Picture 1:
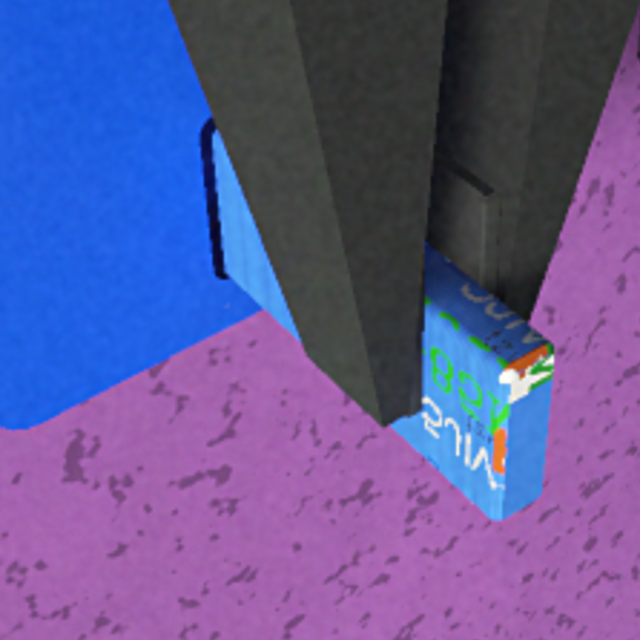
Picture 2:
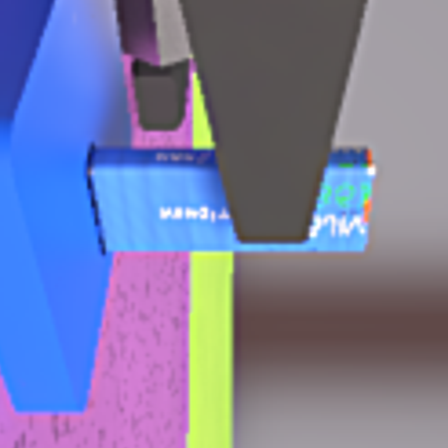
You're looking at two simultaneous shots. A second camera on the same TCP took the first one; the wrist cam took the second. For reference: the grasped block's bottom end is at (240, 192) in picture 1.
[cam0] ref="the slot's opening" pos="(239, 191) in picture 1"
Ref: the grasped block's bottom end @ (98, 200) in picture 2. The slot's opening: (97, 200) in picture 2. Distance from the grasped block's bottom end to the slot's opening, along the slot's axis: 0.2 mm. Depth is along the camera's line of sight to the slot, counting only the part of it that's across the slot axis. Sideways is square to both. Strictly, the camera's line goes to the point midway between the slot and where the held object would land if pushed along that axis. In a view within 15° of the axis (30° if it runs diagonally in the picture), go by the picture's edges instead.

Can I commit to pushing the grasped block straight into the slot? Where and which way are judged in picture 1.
Yes. It's lined up and straight, so slide it straight in.
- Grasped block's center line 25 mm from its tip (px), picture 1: (367, 302)
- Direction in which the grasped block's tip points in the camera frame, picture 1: [-0.62, -0.55, 0.56]
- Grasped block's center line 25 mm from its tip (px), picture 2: (230, 201)
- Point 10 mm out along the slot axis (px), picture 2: (150, 200)
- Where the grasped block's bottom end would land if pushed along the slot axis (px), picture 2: (97, 200)
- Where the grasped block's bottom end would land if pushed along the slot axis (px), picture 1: (239, 191)
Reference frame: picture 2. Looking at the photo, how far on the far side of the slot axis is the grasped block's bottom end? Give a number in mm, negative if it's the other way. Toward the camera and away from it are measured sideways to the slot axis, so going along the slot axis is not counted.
0
